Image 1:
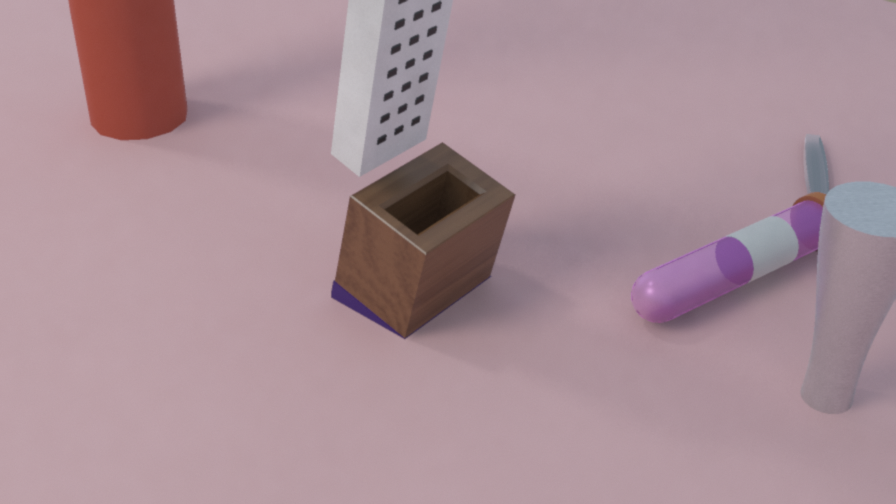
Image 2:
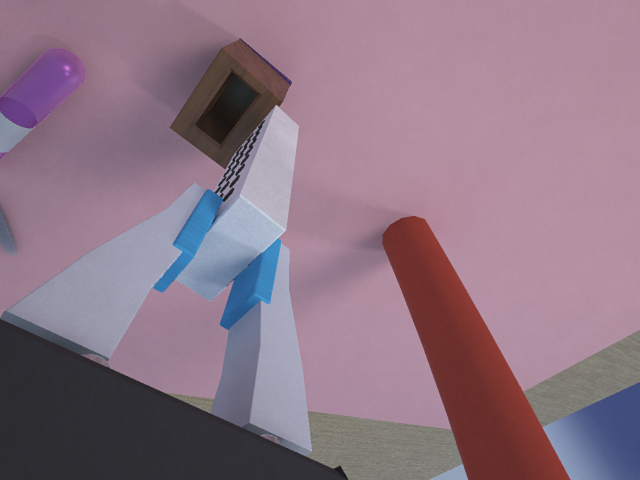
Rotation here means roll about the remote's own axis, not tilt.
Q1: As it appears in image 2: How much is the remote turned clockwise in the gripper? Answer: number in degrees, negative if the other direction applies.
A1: +2
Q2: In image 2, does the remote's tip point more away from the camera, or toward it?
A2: Away
